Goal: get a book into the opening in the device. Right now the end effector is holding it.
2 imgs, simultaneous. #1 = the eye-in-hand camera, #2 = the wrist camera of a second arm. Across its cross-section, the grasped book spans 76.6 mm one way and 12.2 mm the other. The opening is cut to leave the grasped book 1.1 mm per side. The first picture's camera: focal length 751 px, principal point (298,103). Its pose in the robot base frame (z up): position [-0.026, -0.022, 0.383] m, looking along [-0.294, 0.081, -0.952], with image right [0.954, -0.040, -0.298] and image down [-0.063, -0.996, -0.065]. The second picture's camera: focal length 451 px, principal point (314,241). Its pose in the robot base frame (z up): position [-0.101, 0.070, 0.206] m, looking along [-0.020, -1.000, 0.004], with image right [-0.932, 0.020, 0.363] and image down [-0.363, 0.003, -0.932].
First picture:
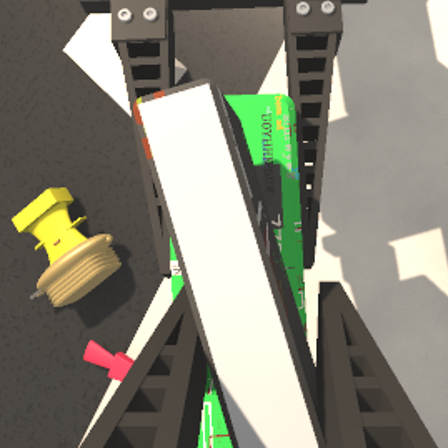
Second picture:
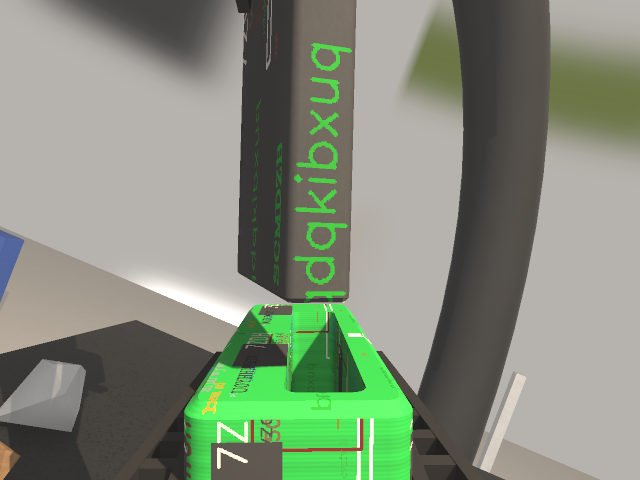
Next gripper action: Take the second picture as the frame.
Twist the book 14 deg clockwise, as seen from its tail end. Move the book 10.4 mm right. Then slide it straight in.

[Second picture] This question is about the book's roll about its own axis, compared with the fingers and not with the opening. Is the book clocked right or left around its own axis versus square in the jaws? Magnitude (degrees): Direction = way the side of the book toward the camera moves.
Right, 18 deg
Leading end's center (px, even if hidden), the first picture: (258,257)
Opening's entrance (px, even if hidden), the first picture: (220,252)
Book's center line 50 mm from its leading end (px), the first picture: (255,290)
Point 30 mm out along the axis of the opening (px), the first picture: (216,264)
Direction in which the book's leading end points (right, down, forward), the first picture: [-0.04, 0.07, 1.00]
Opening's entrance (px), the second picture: (317,338)
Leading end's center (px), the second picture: (276,283)
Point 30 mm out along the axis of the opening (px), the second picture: (317,221)
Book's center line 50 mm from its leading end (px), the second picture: (281,89)
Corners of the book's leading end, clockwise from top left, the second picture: (239,273), (270,273), (346,302), (289,303)
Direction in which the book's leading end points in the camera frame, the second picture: [-0.03, 1.00, -0.01]
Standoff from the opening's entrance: 14.0 mm
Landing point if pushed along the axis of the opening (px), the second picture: (276,338)
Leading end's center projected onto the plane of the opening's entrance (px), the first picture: (257,251)

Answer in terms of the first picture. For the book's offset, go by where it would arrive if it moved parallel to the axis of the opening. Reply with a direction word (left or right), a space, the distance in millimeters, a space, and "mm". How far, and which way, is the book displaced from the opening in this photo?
right 10.5 mm

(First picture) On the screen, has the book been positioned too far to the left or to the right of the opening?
It has been positioned too far to the right.
